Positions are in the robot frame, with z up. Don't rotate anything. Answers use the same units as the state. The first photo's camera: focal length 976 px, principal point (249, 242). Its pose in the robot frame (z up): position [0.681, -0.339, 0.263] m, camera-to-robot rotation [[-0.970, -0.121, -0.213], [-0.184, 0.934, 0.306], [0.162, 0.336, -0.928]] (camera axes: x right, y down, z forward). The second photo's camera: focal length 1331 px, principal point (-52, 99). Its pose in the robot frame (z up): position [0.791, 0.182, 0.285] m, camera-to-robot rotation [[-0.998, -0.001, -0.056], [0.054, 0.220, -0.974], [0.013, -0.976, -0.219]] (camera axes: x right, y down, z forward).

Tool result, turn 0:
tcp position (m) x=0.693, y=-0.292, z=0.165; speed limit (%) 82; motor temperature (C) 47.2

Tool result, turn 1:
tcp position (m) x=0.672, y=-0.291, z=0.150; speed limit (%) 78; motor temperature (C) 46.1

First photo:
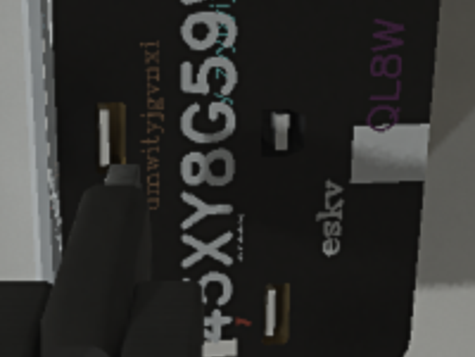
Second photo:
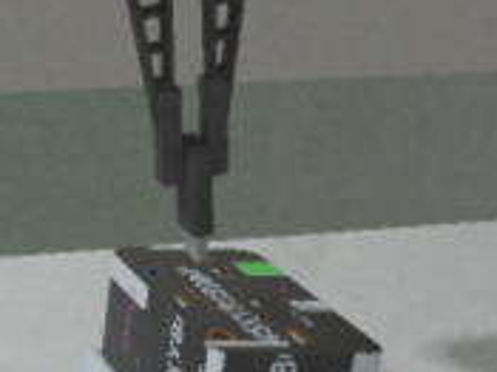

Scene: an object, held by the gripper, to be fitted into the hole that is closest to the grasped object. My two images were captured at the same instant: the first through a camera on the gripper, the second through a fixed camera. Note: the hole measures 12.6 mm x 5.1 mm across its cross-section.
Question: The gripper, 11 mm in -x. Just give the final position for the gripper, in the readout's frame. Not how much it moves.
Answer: x=0.661, y=-0.291, z=0.150

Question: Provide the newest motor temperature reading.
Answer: 46.1 C

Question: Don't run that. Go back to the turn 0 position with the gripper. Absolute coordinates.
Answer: x=0.693, y=-0.292, z=0.165
